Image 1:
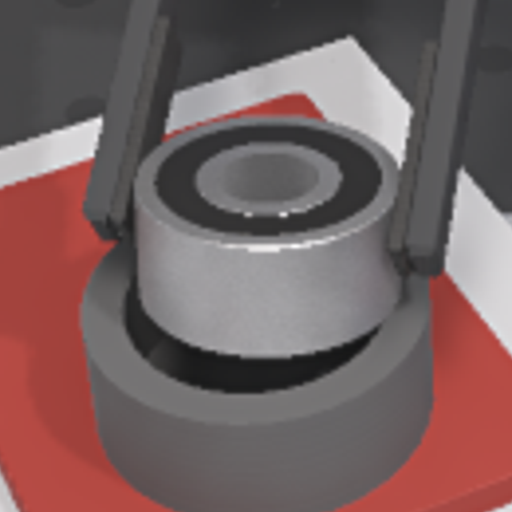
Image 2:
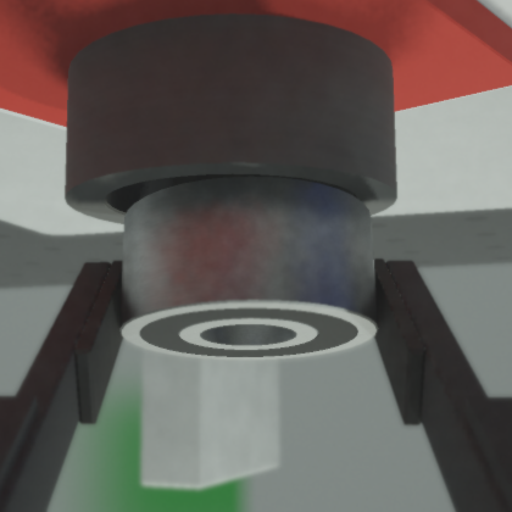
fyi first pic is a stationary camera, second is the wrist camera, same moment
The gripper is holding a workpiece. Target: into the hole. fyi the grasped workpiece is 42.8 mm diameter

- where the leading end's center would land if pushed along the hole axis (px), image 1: (272, 300)
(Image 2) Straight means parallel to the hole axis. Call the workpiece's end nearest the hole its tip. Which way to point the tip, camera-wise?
Toward the camera.
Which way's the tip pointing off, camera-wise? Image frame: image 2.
Away from the camera.
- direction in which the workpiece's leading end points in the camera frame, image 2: [0.00, -0.95, 0.33]
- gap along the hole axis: 3.8 mm
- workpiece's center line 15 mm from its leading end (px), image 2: (247, 308)
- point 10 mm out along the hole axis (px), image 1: (250, 252)
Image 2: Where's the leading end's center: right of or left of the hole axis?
right
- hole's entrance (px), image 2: (230, 204)
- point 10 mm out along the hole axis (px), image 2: (230, 260)
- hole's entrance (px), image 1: (255, 298)
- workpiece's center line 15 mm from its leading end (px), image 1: (269, 202)
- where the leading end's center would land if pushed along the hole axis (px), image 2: (246, 204)
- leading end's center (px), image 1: (270, 282)
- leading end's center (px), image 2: (246, 225)
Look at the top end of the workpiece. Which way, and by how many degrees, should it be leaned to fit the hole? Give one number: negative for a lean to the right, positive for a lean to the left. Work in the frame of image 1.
+3°
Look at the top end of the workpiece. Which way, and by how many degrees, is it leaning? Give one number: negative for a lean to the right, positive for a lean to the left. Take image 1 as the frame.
-3°
